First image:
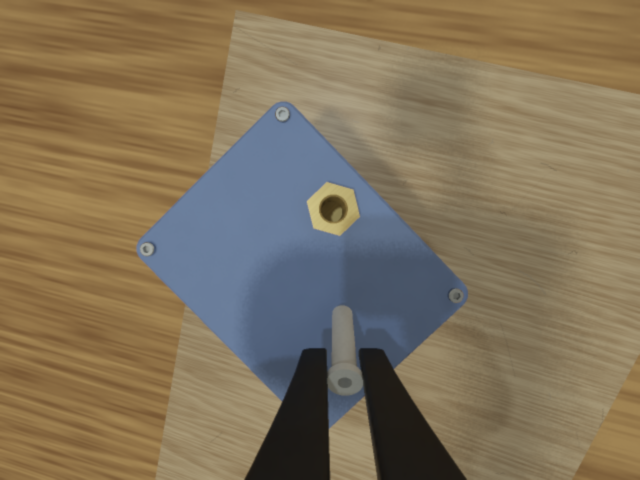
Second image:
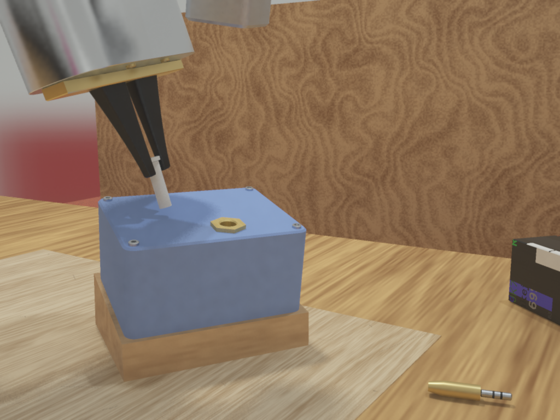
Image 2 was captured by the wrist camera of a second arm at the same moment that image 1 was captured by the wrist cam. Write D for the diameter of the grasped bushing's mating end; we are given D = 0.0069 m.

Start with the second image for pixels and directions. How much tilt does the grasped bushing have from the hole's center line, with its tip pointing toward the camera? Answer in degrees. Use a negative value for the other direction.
+11
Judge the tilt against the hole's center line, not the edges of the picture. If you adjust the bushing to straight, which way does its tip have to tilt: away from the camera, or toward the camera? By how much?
Away from the camera, 11 degrees
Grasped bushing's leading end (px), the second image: (165, 206)
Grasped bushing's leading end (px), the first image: (342, 313)
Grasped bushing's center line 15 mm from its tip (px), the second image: (157, 180)
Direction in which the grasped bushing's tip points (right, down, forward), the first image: [0.05, -0.39, 0.92]
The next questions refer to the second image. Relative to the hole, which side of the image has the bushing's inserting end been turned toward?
Right
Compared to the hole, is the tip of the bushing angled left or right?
Right.
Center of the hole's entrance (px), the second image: (228, 223)
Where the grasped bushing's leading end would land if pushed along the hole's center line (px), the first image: (341, 310)
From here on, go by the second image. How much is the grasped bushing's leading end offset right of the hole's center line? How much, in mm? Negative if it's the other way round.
-34.0
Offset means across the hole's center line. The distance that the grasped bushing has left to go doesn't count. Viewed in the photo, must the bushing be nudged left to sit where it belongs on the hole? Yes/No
No
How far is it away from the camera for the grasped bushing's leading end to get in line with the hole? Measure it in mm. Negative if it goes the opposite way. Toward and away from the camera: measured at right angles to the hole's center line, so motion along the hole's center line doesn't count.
-13.0
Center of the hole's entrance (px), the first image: (333, 209)
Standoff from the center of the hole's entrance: 3.7 mm
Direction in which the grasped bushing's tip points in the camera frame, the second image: [0.25, 0.95, 0.18]
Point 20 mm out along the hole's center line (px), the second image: (229, 187)
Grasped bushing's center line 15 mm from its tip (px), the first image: (343, 345)
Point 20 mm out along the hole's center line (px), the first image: (335, 204)
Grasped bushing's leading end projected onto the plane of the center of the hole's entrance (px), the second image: (165, 213)
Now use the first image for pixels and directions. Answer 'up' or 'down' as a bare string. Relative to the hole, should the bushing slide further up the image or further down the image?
up
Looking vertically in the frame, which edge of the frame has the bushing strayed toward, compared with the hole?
The bottom edge
